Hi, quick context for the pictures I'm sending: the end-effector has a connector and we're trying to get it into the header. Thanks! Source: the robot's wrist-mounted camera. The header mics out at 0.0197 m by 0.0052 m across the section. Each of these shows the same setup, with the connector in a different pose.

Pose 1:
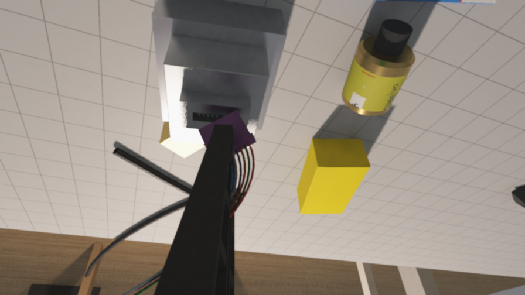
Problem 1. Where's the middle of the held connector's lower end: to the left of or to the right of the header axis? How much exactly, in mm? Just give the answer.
2 mm right
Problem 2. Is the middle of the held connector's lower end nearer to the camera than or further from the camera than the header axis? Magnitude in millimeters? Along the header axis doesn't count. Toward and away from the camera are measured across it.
2 mm nearer
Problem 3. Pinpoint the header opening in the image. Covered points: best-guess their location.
(214, 118)

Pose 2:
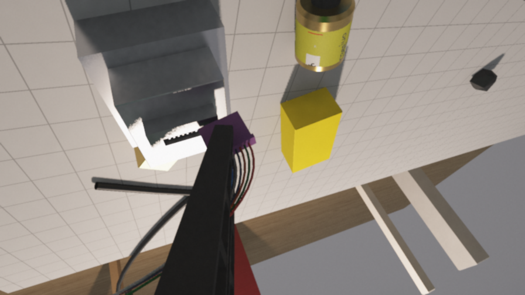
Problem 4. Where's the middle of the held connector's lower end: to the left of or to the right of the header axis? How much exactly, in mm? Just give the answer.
16 mm right
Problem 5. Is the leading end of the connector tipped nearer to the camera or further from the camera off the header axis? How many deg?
3.2° further
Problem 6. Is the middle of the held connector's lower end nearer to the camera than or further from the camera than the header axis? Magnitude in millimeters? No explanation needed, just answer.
3 mm nearer
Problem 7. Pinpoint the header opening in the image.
(186, 136)
